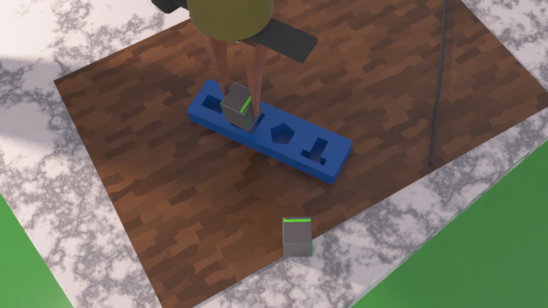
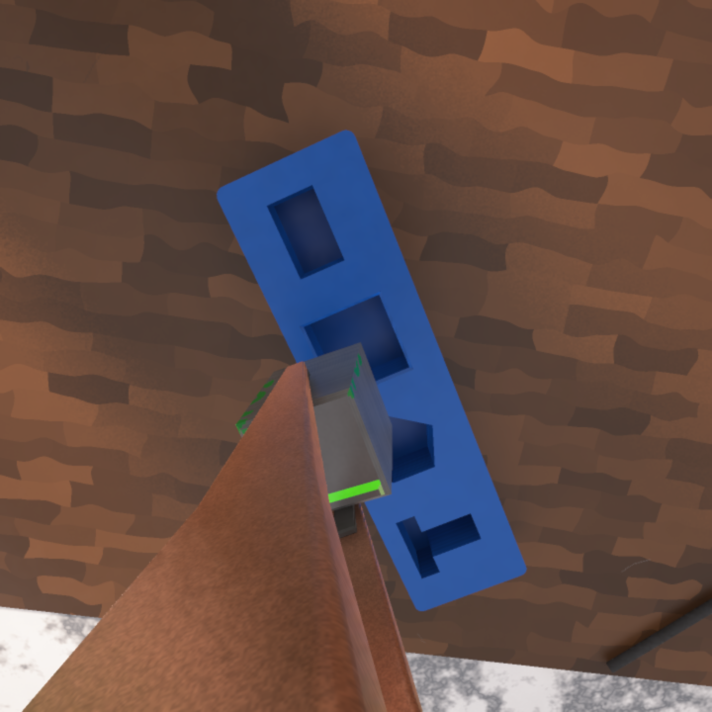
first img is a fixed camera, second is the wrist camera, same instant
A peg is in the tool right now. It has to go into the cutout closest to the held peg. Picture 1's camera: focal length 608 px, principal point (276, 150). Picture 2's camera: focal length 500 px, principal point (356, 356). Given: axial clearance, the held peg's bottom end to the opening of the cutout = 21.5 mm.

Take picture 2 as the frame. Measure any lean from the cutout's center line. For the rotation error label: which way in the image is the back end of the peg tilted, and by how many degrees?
Left, 5°

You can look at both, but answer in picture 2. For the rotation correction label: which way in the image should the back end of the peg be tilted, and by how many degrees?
Right, 5°

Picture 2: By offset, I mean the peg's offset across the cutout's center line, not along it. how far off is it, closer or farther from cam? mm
farther, 7 mm

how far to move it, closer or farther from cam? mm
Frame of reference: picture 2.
closer, 7 mm

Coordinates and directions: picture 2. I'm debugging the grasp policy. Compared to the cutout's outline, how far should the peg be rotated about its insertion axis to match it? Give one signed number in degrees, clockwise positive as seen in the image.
-3°
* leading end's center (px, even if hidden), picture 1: (245, 116)
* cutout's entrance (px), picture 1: (247, 118)
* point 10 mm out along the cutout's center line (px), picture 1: (246, 113)
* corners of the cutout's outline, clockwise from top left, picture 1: (242, 104), (265, 113), (252, 134), (230, 123)
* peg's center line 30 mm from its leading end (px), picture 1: (239, 100)
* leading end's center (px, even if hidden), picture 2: (333, 397)
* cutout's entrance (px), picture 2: (357, 348)
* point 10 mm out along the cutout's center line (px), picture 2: (358, 357)
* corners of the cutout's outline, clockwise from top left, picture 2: (303, 327), (379, 295), (409, 368), (336, 398)
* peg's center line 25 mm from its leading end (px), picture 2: (320, 440)
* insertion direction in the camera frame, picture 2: [-0.02, -0.27, 0.96]
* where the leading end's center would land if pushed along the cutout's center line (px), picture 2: (335, 372)
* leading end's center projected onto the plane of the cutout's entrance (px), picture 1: (246, 128)
